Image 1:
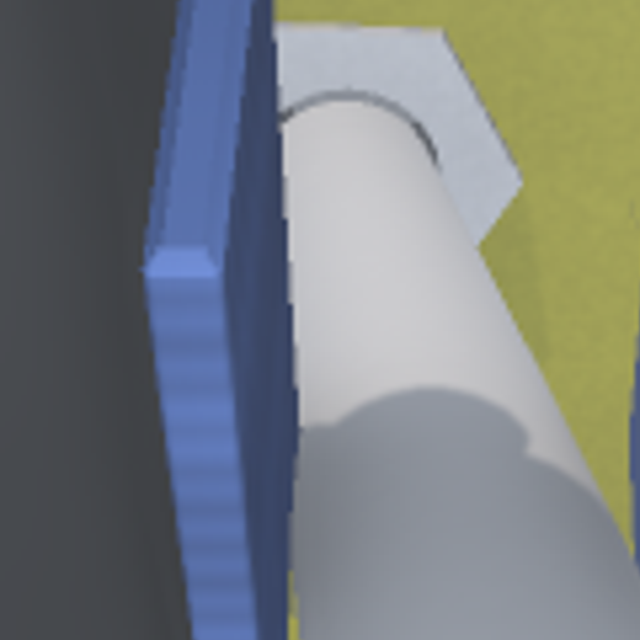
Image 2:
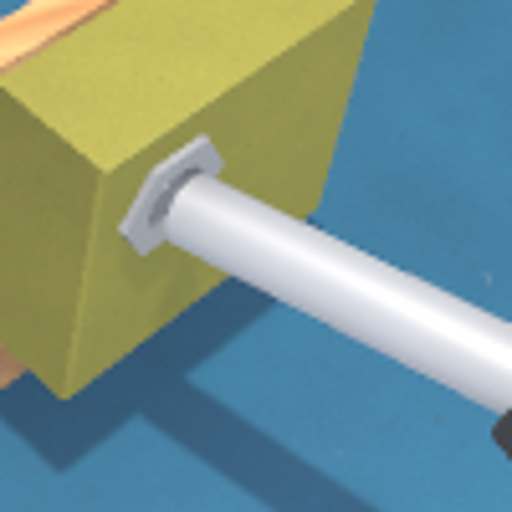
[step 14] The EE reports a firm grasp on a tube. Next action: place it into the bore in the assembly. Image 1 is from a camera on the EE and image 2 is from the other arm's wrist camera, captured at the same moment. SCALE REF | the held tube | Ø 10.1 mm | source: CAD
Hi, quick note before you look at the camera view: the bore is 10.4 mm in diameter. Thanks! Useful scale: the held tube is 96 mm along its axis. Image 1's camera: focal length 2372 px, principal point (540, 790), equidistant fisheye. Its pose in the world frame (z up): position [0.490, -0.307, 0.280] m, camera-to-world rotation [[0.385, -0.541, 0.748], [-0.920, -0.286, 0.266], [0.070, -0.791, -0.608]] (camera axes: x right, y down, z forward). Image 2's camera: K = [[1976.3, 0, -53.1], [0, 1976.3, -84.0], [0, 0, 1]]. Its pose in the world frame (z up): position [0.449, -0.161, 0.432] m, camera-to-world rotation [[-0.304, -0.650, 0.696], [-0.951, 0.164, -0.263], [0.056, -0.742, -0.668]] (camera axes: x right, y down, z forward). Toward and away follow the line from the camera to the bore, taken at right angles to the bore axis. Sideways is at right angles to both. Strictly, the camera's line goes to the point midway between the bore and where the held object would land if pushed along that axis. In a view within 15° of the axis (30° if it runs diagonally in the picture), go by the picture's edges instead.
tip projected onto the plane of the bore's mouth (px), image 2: (175, 198)
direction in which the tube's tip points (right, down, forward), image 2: [-0.73, -0.32, 0.60]
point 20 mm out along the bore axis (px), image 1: (327, 336)
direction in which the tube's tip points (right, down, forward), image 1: [-0.14, -0.43, 0.89]
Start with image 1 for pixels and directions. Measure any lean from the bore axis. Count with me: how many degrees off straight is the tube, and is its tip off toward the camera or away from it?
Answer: 12.4 degrees, away from the camera.
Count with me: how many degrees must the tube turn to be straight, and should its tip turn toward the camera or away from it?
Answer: 12.4 degrees, toward the camera.
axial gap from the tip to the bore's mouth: 0.0025 m
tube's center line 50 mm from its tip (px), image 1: (428, 476)
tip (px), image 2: (189, 209)
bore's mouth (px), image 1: (346, 175)
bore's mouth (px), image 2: (175, 198)
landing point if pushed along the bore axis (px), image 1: (346, 174)
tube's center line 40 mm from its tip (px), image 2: (454, 343)
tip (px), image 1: (344, 192)
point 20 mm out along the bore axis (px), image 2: (288, 291)
